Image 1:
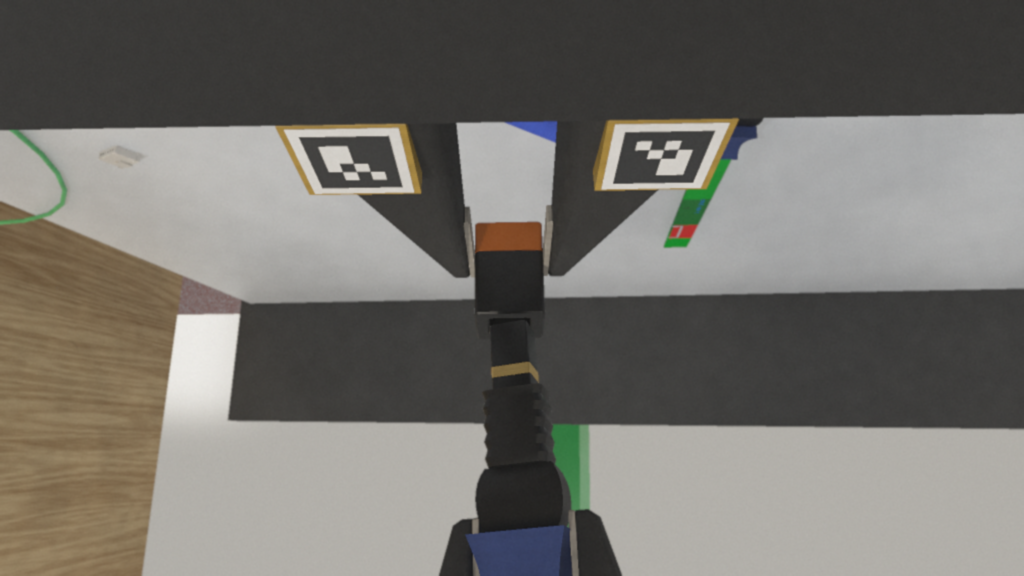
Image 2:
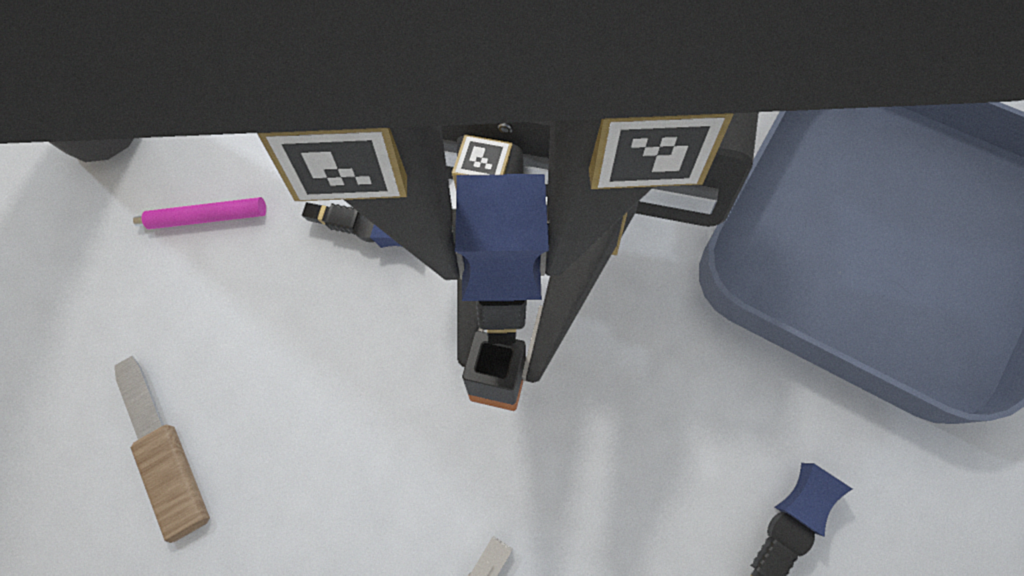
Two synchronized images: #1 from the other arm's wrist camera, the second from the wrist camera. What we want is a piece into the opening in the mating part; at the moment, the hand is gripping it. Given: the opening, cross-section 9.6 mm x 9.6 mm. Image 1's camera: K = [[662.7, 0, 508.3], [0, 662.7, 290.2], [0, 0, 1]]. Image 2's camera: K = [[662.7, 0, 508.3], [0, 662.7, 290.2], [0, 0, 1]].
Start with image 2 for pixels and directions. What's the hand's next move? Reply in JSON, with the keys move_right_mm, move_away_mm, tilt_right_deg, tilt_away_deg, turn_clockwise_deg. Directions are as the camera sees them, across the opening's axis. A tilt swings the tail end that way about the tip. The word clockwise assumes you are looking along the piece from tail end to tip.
{"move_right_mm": -3.5, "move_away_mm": -7.2, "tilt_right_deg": -3, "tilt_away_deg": 1, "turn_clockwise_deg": 15}
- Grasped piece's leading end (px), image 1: (512, 328)
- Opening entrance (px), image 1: (509, 326)
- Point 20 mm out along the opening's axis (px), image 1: (511, 409)
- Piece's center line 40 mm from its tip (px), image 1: (524, 516)
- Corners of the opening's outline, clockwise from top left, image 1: (489, 319), (530, 318), (529, 333), (490, 334)
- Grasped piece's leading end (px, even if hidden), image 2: (501, 330)
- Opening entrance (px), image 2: (494, 359)
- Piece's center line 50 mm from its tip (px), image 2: (501, 252)
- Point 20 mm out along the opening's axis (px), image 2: (489, 335)
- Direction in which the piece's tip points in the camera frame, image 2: [-0.01, 0.42, 0.91]
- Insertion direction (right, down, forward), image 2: [0.04, 0.42, 0.90]
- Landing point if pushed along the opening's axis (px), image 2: (502, 335)
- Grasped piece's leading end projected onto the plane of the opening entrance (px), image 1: (512, 313)
